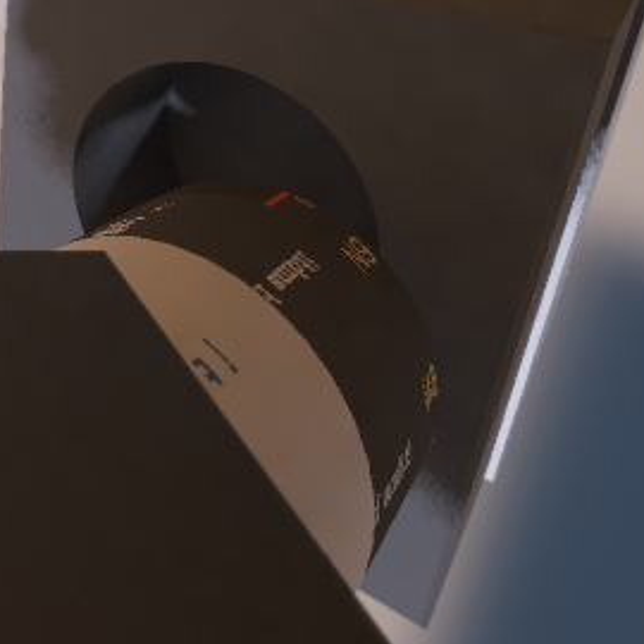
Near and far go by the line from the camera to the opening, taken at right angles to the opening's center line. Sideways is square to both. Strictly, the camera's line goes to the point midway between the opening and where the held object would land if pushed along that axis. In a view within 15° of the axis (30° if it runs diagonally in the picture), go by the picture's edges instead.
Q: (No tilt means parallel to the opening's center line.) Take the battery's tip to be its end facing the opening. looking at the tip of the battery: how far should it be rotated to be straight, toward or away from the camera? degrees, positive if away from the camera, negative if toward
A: -7°

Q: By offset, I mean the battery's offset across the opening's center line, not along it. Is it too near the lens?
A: No

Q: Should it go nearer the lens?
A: Yes

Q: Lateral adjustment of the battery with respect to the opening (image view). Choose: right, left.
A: Left

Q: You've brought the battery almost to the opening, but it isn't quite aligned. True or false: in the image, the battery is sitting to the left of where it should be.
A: False

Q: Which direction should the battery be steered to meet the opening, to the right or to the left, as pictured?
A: It should be steered to the left.
